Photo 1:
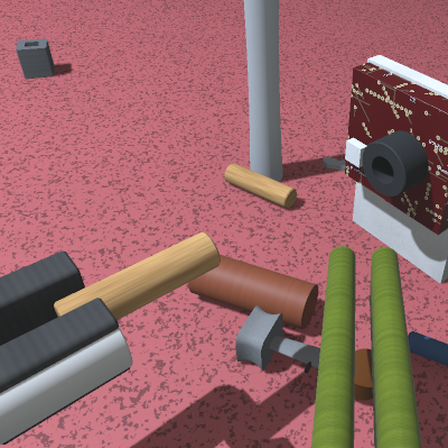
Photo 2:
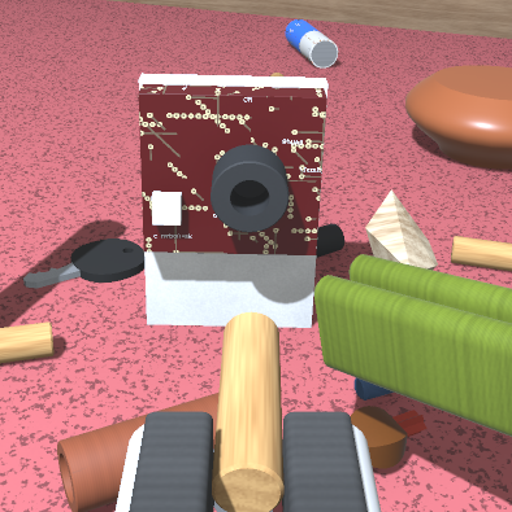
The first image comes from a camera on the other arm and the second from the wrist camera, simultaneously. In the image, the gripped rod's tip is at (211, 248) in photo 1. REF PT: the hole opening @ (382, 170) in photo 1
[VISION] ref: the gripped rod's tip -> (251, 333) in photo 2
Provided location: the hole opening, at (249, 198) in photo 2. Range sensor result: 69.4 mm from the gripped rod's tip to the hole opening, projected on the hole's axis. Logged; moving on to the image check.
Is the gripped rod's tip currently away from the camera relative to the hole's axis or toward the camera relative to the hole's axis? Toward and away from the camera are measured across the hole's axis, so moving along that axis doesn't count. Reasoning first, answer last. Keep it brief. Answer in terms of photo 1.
Photo 1: leading end at (211, 248), hole at (382, 170)
Photo 2: leading end at (251, 333), hole at (249, 198)
Let g be the gap along the axis, d the offset away from photo 1's camera, and s the offset downward in photo 1
s ≈ -2.8 mm
In photo 1 it looks 50.9 mm out along the axis: 0.76 g + 0.65 d + 0.01 s = 50.9
In photo 2 it looks 0.2 mm across the axis (right is positive): -0.71 d + 0.71 s = 0.2
Solving: g = 69.6 mm, d = -3.1 mm
Answer: toward
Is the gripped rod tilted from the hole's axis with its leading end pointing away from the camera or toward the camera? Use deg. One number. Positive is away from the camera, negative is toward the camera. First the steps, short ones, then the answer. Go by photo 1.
Leading end at (211, 248)
20 mm back along its center line: (139, 285)
If it were straight, that would be at (139, 284)
The difference has a component of 0.4 px away from the camera
At about 0.94 px/mm, that's 0.4 / 0.94 = 0.4 mm
Its back end leans asin(0.4 / 20) = 1° that way, so its leading end points toward the camera
Answer: -1
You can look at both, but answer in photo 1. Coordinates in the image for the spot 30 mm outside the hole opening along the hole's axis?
(319, 203)
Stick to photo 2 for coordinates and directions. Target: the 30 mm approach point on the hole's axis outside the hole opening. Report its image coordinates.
(250, 251)
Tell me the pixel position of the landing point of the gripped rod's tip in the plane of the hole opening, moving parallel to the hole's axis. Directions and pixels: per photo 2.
(250, 183)
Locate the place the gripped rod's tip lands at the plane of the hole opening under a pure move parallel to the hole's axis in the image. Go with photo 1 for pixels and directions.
(384, 160)
